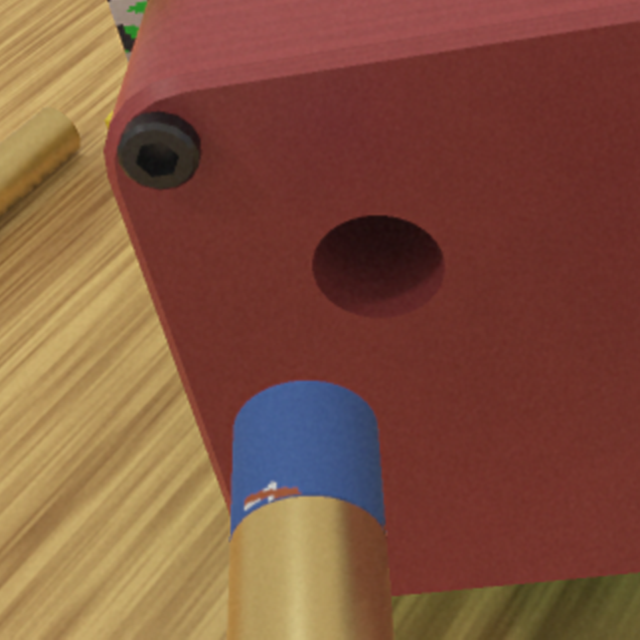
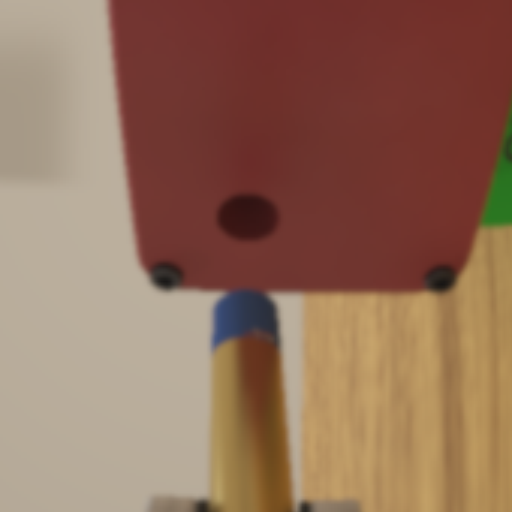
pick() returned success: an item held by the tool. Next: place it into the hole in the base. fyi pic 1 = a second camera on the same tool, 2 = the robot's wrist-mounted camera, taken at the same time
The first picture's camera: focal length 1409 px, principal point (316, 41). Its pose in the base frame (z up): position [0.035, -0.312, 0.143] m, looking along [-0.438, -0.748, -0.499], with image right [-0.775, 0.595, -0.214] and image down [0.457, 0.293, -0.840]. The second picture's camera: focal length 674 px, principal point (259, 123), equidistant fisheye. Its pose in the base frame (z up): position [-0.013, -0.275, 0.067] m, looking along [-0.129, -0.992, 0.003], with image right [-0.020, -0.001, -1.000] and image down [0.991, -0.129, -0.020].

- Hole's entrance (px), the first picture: (378, 267)
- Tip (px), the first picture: (305, 427)
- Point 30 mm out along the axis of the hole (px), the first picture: (371, 576)
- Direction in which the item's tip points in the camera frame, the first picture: [-0.02, -0.55, 0.84]
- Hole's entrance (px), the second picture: (248, 218)
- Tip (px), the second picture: (245, 311)
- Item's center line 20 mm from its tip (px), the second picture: (248, 413)
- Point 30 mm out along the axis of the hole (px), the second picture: (242, 359)
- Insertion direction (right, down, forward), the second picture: [0.01, -0.55, 0.84]
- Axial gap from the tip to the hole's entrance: 16.6 mm
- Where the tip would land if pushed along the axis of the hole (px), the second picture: (248, 240)
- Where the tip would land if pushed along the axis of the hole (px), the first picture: (317, 276)
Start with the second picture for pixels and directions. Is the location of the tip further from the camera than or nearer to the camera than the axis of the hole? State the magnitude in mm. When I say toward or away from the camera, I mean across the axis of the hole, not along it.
5.1 mm further
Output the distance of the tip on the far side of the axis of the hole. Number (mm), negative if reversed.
5.1
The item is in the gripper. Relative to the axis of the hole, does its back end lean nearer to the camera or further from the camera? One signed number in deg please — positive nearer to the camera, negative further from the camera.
4
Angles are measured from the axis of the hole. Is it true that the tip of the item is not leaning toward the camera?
Yes
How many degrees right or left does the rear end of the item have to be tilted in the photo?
3° left.
